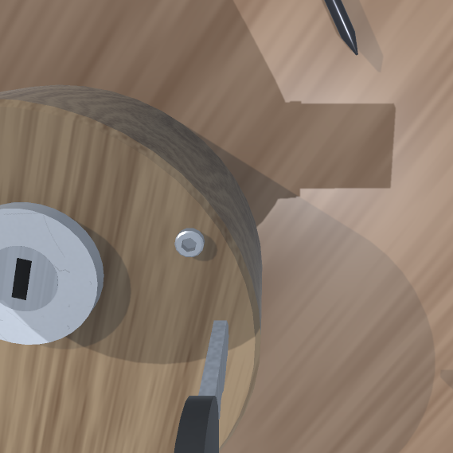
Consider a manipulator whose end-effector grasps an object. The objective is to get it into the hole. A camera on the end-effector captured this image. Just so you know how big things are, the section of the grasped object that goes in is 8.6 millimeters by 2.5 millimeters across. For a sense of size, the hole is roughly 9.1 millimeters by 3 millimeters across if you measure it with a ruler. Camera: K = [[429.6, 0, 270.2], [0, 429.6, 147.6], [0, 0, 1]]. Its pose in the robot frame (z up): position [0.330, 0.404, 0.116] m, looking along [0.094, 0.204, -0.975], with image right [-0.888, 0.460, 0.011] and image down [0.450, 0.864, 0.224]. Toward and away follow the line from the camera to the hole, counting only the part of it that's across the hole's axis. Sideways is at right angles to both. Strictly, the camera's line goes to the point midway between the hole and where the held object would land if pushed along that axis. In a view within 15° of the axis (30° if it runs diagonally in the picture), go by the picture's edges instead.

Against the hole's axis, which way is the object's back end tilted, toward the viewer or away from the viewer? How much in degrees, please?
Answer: 2° toward
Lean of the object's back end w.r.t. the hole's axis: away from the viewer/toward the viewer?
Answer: Toward
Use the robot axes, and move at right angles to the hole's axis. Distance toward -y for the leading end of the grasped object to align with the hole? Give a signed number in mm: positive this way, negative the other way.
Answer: 28.1
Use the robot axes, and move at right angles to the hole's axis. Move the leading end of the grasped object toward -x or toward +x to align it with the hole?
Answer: +x
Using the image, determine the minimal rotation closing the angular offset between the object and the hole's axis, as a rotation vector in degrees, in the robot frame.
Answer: [-2, 1, 0]
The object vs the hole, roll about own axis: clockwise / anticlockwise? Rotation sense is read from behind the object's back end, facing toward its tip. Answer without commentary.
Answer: Anticlockwise
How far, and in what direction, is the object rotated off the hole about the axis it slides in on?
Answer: 15 degrees counterclockwise
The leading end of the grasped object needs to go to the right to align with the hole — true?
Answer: No
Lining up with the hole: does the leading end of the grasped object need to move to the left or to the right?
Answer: Left
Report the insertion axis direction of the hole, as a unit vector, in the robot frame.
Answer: [0.00, 0.00, -1.00]
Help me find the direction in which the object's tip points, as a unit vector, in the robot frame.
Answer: [0.02, 0.04, -1.00]
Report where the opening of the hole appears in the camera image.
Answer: [21, 279]
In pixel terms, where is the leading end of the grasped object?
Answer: [222, 331]
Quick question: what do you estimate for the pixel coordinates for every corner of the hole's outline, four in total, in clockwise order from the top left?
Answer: [17, 257], [32, 260], [26, 300], [11, 297]
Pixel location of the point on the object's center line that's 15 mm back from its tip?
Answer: [213, 384]
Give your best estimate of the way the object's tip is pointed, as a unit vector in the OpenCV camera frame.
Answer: [-0.01, -0.18, 0.98]
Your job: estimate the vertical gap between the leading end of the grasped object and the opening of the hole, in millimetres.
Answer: 2.3
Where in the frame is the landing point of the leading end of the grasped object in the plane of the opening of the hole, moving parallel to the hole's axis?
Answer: [223, 324]
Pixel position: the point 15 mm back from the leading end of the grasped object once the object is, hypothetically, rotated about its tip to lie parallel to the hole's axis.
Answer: [213, 387]
